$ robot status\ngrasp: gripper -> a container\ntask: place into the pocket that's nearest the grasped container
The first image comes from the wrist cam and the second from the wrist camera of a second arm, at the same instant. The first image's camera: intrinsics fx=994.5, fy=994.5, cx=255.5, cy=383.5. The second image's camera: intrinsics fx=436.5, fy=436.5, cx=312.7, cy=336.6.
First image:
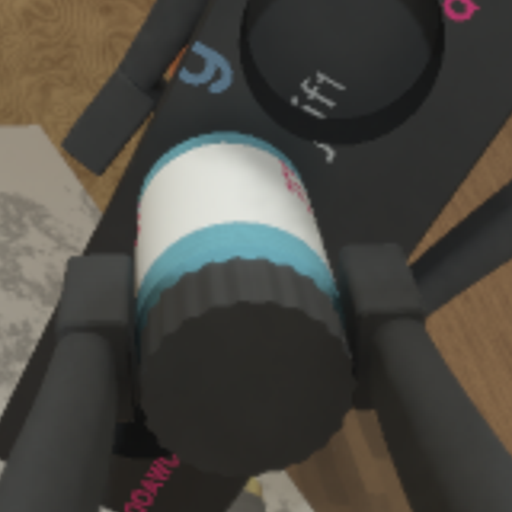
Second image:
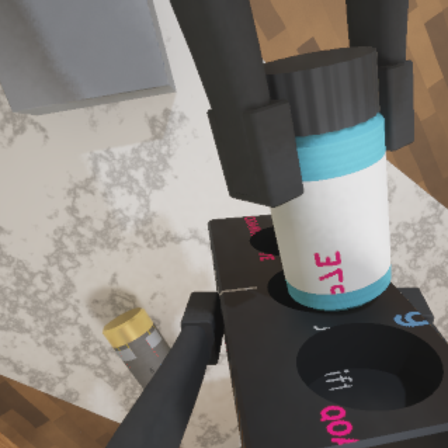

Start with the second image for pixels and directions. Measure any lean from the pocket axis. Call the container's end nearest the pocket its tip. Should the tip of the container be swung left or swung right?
It should be swung left.
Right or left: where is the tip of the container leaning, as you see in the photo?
right
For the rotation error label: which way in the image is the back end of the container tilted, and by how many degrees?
Left, 8°
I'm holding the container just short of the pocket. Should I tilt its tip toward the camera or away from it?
Toward the camera.
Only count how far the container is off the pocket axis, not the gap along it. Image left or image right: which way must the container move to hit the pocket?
Image left
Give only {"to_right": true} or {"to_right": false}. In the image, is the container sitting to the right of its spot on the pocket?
{"to_right": true}
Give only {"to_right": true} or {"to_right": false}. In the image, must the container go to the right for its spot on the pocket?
{"to_right": false}
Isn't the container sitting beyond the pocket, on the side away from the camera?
No
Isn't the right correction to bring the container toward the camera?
No
